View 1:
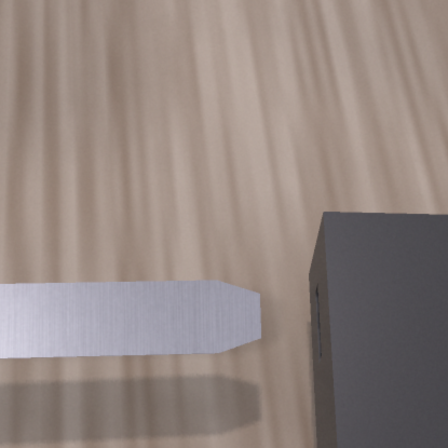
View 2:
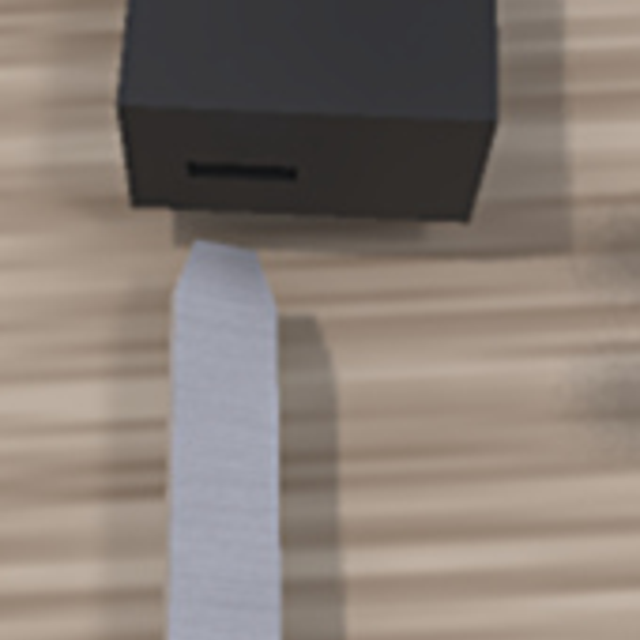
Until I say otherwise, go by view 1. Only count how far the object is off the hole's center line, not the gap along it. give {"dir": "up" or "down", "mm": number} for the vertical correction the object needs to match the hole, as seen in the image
{"dir": "down", "mm": 1.0}

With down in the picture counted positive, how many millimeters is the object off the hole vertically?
-1.0 mm

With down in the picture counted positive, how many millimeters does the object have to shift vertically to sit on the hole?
1.0 mm

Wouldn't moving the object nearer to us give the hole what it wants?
Yes

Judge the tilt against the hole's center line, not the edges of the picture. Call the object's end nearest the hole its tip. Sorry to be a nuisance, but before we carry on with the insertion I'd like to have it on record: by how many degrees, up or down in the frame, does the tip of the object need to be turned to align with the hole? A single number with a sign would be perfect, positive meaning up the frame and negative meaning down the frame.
-2°

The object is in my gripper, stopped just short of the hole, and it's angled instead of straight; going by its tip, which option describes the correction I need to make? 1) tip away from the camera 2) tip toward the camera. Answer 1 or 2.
2
